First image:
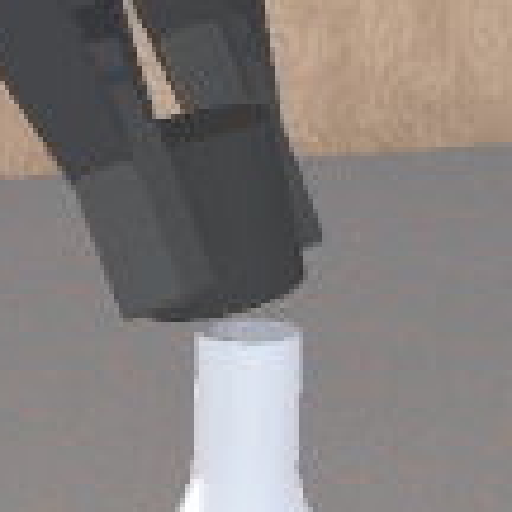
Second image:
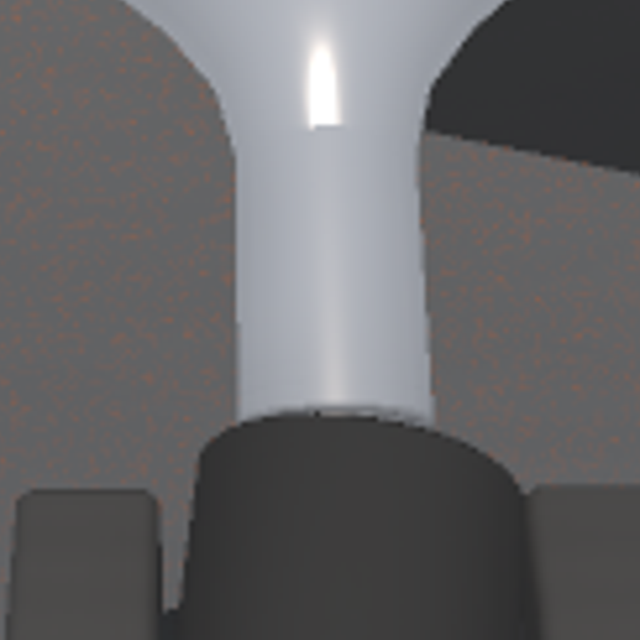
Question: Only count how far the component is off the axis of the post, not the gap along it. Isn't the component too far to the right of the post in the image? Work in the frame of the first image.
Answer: No

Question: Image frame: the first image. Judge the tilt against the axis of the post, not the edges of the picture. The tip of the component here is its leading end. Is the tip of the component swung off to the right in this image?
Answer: Yes.

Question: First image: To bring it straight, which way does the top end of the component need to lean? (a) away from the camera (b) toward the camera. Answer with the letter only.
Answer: a

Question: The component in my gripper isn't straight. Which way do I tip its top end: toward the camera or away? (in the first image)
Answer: Away from the camera.

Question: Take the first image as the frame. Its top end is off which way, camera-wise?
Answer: Toward the camera.

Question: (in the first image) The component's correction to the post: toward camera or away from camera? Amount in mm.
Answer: Toward camera, 2.3 mm.

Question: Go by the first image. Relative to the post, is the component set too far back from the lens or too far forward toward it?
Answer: Too far back from the lens, 2.3 mm.

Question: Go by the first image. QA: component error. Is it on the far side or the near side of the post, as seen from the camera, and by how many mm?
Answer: Far side, 2.3 mm
